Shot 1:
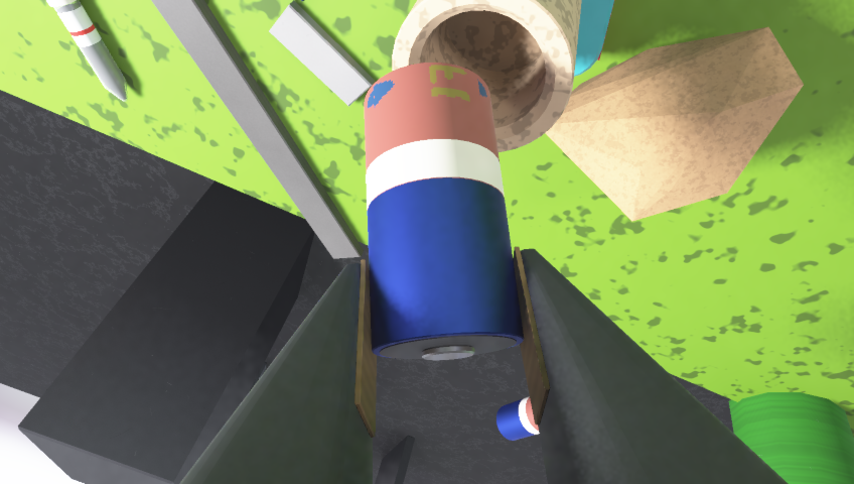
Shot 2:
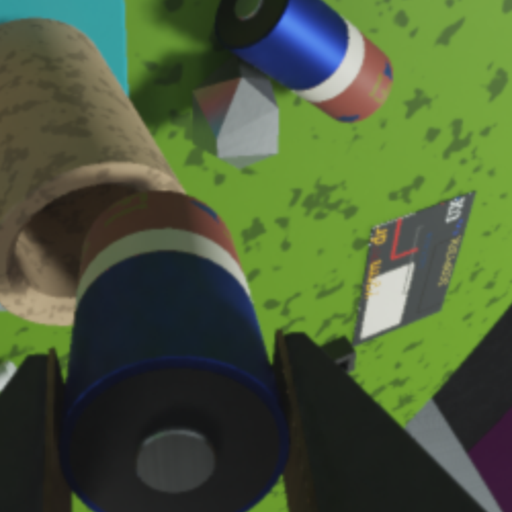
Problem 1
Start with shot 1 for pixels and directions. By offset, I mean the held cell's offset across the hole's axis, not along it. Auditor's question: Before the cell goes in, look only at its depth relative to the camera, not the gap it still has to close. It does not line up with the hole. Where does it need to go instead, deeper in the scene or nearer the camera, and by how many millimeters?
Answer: Nearer the camera, 4.9 mm
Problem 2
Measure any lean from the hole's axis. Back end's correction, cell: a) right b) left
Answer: b
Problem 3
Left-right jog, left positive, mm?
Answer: -8.2 mm
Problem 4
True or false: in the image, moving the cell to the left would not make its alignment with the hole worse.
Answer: False
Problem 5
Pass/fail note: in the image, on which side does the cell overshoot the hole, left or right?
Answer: Left
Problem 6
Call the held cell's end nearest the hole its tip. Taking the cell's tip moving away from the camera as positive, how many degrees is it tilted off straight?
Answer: -16°
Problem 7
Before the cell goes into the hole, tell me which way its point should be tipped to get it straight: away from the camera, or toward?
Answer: Away
